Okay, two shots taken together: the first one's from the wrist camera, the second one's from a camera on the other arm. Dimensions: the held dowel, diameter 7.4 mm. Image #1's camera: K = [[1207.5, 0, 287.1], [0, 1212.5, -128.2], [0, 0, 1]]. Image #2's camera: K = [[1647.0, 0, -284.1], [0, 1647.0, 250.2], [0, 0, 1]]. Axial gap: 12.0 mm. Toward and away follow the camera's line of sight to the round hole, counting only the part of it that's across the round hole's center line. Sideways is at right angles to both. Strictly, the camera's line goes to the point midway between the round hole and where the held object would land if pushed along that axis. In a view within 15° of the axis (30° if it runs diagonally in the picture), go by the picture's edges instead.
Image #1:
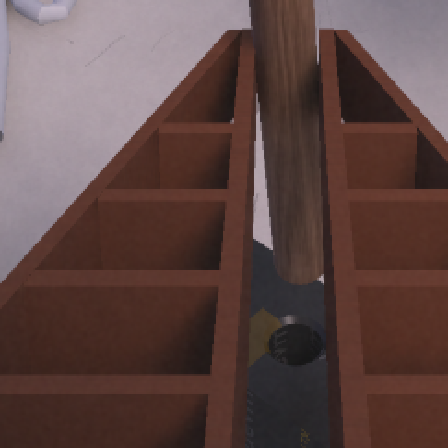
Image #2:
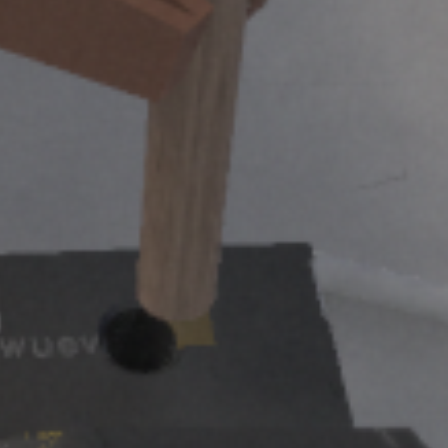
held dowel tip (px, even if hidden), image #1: (301, 265)
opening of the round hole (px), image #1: (295, 339)
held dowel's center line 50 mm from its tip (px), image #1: (282, 8)
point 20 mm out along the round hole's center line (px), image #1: (295, 229)
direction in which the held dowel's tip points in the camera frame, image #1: [0.05, 0.78, 0.62]
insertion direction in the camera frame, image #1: [0.00, 0.91, 0.42]
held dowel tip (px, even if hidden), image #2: (175, 298)
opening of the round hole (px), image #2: (141, 337)
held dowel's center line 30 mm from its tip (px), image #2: (194, 75)
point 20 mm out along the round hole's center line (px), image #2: (182, 242)
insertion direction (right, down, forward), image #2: [0.03, 0.50, 0.87]
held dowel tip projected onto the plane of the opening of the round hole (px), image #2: (151, 352)
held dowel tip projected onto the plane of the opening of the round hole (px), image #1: (300, 329)
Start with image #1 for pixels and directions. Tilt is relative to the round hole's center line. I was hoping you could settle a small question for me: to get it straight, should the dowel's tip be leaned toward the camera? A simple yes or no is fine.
Yes
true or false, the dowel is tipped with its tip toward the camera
false
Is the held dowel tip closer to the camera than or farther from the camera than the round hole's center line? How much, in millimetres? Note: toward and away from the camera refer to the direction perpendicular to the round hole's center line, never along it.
farther, 1.9 mm
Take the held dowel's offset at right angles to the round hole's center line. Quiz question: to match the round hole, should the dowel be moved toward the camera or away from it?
Toward it
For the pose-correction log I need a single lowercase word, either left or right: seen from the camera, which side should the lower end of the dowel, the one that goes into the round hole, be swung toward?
left
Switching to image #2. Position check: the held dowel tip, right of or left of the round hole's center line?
right
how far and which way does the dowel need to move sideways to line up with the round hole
1.5 mm left
